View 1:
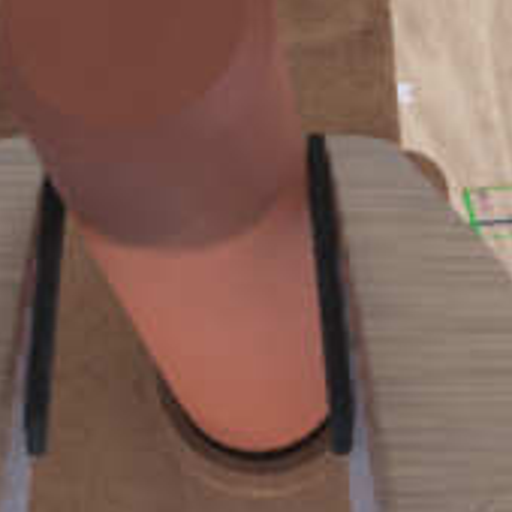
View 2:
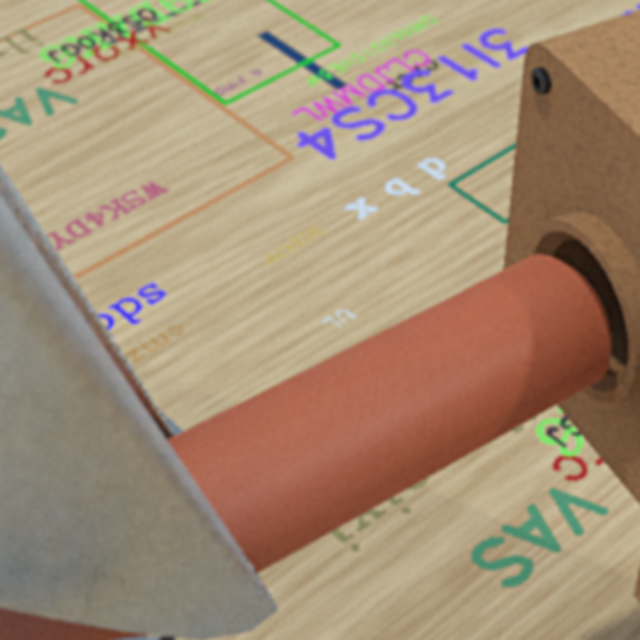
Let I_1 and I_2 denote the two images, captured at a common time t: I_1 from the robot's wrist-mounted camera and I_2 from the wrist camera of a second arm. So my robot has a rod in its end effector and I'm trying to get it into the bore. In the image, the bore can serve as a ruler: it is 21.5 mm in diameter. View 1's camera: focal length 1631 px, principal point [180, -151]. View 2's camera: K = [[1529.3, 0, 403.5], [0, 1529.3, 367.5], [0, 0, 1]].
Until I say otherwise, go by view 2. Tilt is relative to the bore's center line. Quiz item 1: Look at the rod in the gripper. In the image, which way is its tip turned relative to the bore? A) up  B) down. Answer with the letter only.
A
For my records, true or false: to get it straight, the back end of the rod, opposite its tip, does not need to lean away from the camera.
False
